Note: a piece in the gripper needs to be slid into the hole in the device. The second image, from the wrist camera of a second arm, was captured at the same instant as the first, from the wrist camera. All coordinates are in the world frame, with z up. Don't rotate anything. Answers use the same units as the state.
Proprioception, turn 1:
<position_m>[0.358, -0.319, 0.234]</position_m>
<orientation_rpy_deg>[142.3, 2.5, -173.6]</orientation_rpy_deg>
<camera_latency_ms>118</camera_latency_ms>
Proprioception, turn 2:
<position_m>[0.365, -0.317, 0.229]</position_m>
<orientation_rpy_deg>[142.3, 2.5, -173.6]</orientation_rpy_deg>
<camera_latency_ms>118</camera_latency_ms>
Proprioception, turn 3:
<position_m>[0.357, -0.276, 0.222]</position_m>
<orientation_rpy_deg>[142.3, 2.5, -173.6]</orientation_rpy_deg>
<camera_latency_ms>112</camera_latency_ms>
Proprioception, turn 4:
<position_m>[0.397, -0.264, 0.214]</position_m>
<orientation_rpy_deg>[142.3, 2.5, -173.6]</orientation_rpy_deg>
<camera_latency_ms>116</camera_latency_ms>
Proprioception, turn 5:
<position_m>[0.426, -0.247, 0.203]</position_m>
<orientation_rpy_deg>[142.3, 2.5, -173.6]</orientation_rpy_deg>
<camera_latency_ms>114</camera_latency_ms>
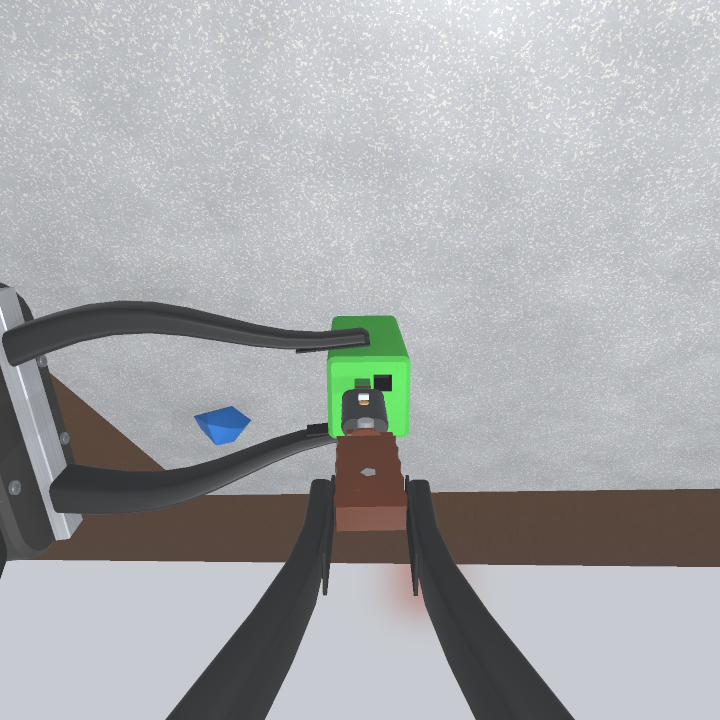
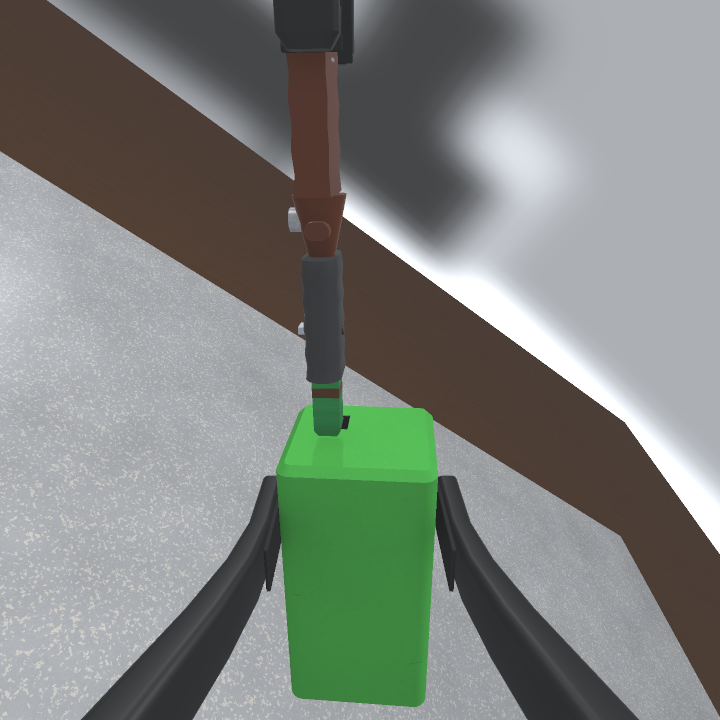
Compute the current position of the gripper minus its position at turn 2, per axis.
[0.061, 0.070, -0.026]
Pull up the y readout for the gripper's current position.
-0.247 m
